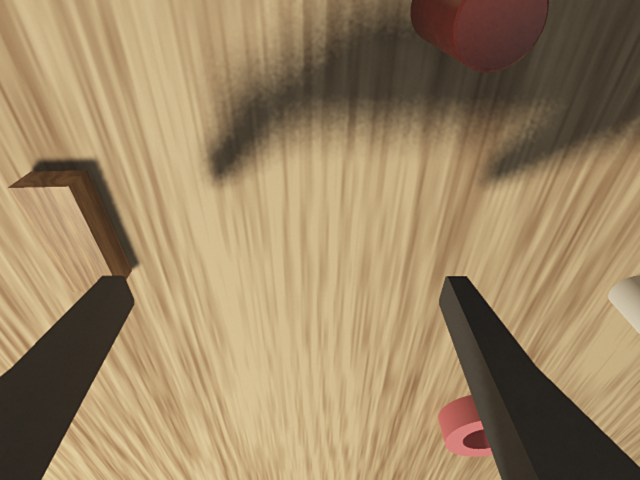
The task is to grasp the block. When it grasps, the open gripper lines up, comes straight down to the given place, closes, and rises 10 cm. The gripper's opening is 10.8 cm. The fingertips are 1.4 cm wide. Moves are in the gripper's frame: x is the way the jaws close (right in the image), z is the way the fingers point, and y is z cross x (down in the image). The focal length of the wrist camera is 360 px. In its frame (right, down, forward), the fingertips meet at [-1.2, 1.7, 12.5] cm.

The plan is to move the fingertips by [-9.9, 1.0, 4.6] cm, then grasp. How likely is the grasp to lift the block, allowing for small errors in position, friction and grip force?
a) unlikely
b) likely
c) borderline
b

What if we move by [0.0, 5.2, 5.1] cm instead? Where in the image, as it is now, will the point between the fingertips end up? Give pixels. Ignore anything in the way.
[297, 290]

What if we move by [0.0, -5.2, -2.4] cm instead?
[267, 189]

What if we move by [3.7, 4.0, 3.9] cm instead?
[369, 291]

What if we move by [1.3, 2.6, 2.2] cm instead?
[321, 295]

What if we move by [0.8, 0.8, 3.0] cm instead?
[310, 251]

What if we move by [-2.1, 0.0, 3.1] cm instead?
[241, 236]

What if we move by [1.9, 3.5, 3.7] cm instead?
[334, 286]
